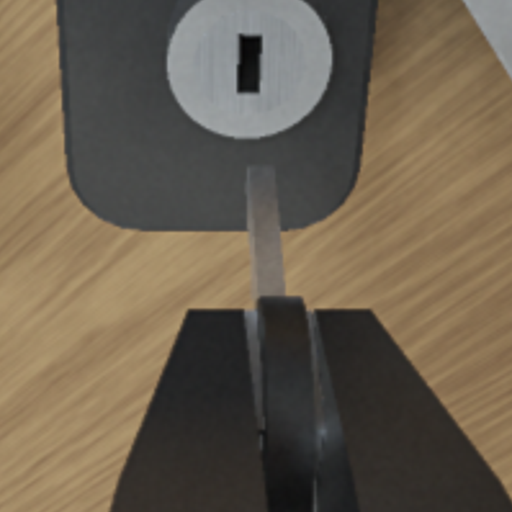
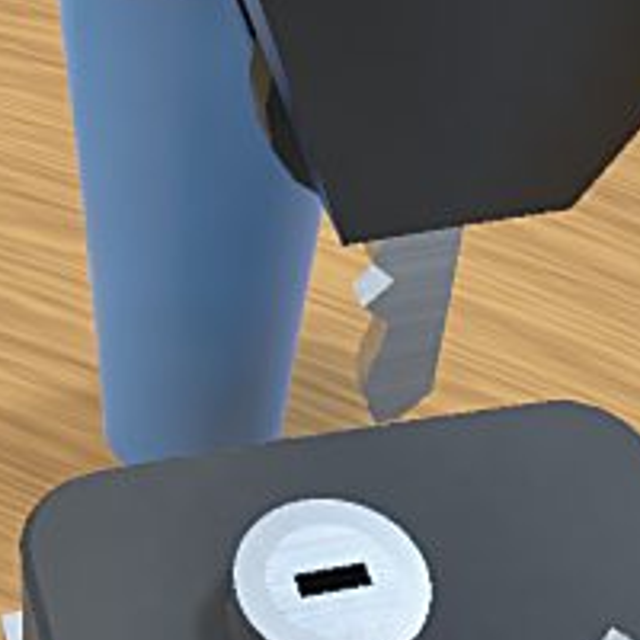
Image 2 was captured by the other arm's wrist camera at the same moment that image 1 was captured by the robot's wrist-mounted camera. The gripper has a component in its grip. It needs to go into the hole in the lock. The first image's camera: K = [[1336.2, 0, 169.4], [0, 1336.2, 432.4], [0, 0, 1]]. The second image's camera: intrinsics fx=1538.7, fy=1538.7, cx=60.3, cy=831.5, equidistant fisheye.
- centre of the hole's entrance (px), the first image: (249,64)
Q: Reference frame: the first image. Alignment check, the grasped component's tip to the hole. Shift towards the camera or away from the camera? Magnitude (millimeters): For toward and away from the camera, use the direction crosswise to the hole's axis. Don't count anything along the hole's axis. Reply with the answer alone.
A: away, 0.1 mm
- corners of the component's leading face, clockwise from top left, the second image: (365,400), (389,395), (399,419), (374,423)
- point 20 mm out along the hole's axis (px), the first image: (256,148)
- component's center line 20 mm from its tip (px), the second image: (407,244)
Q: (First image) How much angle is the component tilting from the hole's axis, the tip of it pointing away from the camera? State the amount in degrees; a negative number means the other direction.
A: -5
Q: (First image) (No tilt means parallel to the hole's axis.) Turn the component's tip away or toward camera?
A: away
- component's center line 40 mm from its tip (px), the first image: (280,463)
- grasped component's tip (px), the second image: (382,409)
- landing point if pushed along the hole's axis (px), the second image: (334,579)
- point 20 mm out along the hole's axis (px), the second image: (368,455)
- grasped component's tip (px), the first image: (258,178)
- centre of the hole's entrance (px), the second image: (333,580)
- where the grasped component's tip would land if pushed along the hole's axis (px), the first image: (249,63)
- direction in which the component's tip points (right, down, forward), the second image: [0.08, 0.37, 0.93]
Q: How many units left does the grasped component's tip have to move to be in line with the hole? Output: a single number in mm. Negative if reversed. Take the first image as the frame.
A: 0.0
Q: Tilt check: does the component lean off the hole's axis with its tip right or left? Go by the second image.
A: right
